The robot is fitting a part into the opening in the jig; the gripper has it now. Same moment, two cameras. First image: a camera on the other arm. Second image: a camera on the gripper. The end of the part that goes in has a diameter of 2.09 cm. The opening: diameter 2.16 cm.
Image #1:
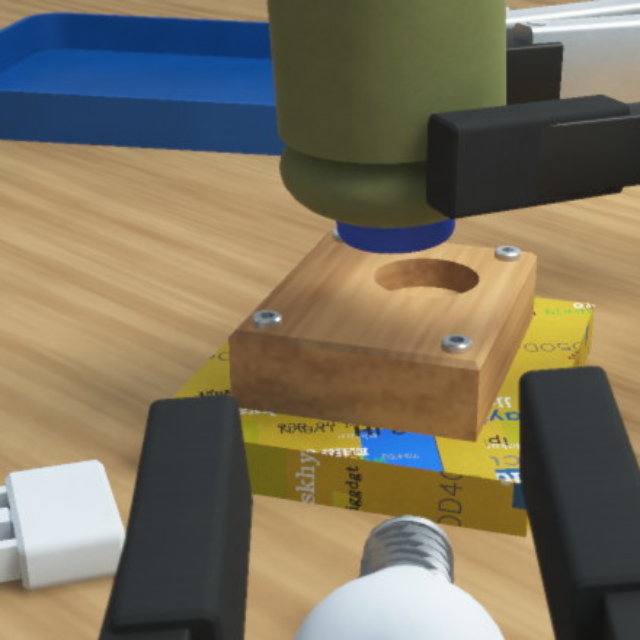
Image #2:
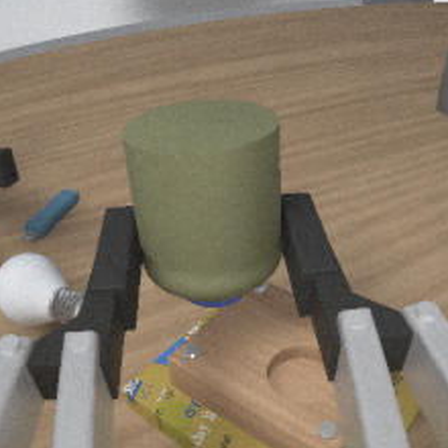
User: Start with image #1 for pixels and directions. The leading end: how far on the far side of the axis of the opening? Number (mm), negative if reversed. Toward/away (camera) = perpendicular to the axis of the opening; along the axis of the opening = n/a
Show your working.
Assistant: Image #1: leading end at [396, 231], opening at [426, 277]
Image #2: leading end at [215, 285], opening at [303, 372]
Let g be the gap along the axis, d the offset away from image #1's camera, and s the offset to the right in image #1
s ≈ -5.9 mm
In image #1 it looks 7.8 mm out along the axis: 0.93 g + 0.37 d = 7.8
In image #2 it looks -27.8 mm across the axis (right is positive): 0.97 d - 0.23 s = -27.8
Solving: g = 20.3 mm, d = -30.1 mm
=> -30.1
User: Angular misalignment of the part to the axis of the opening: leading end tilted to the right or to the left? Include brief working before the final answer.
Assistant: Leading end at [396, 231]
30 mm back along its center line: [389, 62]
If it were straight, that would be at [399, 60]
The difference has a component of 9.9 px to the left
At about 6.04 px/mm, that's 9.9 / 6.04 = 1.6 mm
Its upper end leans asin(1.6 / 30) = 3° that way, so its leading end points to the right
=> Right
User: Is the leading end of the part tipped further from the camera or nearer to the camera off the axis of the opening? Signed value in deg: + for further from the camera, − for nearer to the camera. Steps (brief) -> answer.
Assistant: If it were straight, the part would be seen about 70° from end-on
It's seen about 68° from end-on
Its upper end leans 70 - 68 = 2° nearer to the camera, so its leading end points further from the camera
=> +2
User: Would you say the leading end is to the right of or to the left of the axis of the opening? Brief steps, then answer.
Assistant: Leading end at [396, 231], opening at [426, 277]
Gap along the axis ≈ 20.3 mm
Pushed straight in, it lands at [394, 336]
Its miss has a component of 30.7 px to the left
Scale that way ≈ 5.17 px/mm
Offset = 30.7 / 5.17 = 5.9 mm
=> Left
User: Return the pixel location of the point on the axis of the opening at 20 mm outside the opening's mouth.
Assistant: [429, 182]
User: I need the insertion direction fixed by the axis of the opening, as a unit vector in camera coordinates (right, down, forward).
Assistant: [-0.03, 0.89, 0.45]
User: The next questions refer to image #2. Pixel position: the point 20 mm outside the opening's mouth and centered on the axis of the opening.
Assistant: [308, 327]
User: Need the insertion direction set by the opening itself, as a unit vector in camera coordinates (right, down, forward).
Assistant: [0.05, 0.84, 0.54]
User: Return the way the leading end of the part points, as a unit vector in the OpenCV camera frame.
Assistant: [0.07, 0.87, 0.48]
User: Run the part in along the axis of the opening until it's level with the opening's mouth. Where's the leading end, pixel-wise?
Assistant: [219, 332]
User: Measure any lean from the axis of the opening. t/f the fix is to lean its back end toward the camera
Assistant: true
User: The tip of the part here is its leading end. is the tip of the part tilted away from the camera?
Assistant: no
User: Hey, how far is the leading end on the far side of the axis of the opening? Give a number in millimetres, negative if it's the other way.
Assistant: +16.6
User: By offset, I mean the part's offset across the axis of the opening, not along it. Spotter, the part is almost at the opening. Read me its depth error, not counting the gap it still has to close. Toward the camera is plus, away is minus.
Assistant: -16.6 mm
